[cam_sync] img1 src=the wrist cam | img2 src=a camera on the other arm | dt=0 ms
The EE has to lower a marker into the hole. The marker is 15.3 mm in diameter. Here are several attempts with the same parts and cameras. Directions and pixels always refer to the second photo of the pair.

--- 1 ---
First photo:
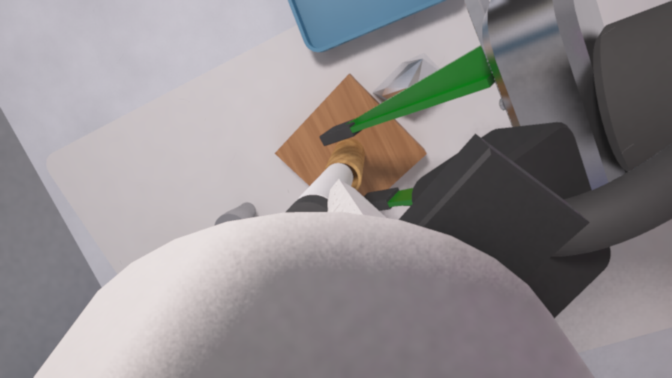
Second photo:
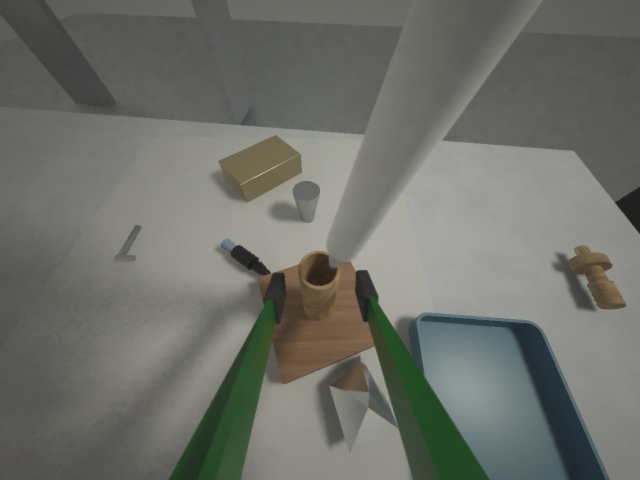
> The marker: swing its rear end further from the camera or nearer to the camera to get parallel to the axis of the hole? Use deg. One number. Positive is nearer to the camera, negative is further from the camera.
-4
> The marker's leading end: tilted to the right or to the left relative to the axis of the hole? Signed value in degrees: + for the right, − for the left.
-8
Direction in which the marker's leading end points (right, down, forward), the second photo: [-0.14, 0.47, 0.87]

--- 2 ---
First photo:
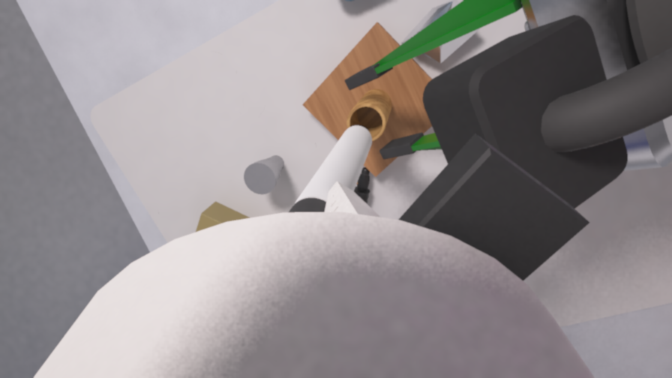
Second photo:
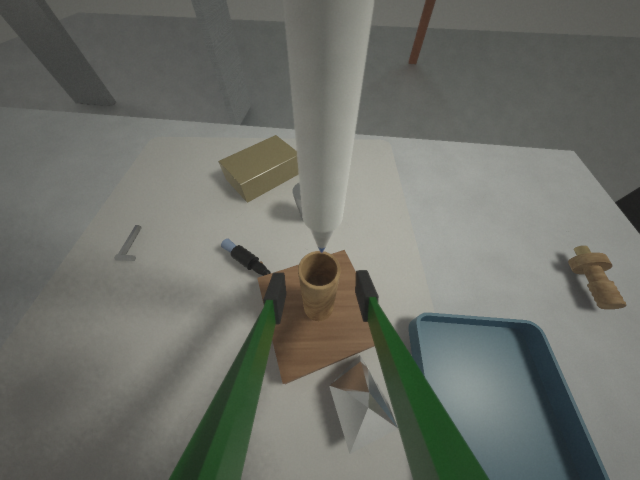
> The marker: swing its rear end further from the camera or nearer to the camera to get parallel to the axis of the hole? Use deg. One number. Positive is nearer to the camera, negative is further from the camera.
0
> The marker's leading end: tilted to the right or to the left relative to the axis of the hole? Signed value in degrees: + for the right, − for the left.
0
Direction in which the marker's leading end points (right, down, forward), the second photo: [0.00, 0.54, 0.84]

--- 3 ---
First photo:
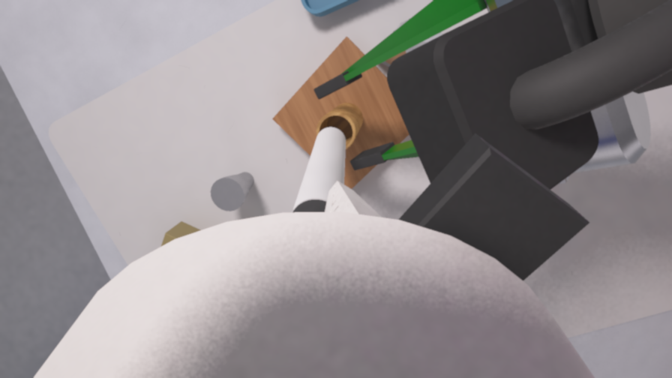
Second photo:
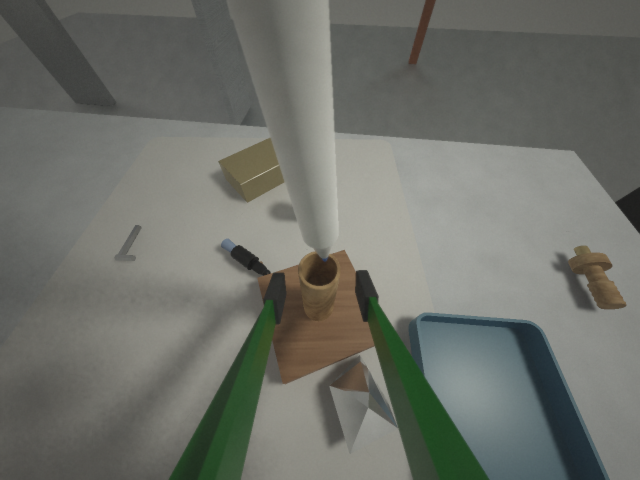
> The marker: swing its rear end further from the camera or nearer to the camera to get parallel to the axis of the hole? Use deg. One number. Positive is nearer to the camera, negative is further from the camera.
-3
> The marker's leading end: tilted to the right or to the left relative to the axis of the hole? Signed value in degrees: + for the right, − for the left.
6
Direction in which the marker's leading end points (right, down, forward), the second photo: [0.10, 0.50, 0.86]

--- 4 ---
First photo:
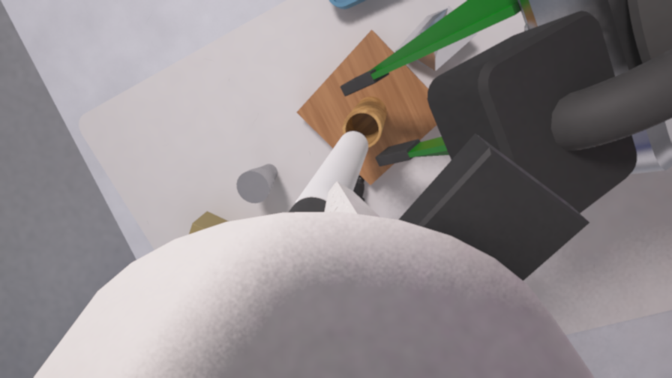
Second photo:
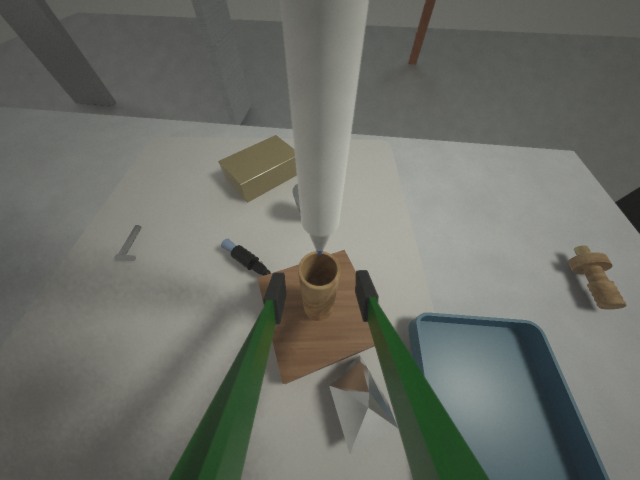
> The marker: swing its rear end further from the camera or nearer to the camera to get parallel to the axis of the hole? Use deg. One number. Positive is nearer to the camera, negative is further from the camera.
0
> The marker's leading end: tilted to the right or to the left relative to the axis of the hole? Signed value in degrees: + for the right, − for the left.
0
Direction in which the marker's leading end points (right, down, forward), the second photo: [0.00, 0.55, 0.84]

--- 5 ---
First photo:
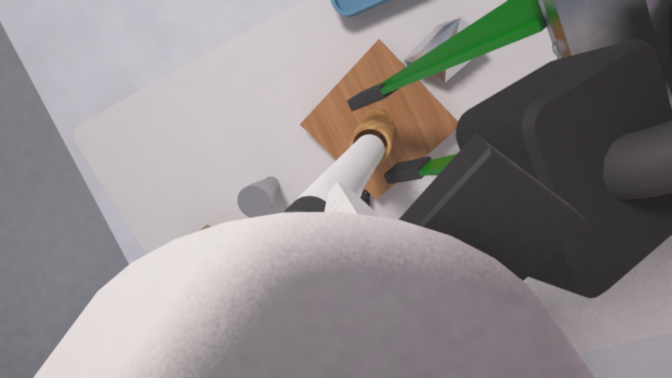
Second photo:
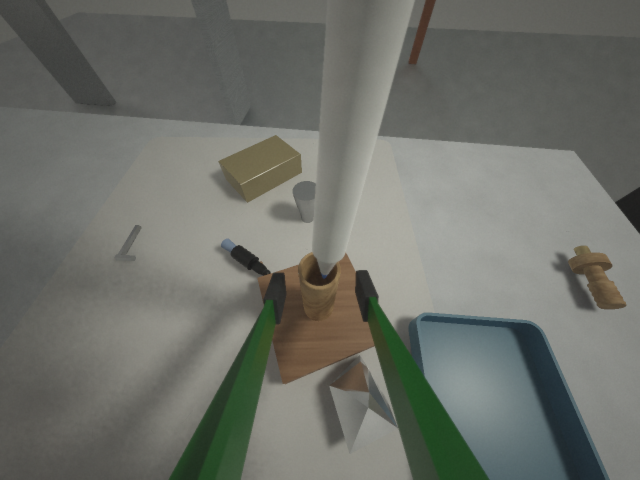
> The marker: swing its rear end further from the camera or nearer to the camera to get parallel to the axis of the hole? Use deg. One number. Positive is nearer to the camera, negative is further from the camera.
5
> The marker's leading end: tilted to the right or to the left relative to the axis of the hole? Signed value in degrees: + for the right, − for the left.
-3
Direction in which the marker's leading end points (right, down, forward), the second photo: [-0.06, 0.61, 0.79]
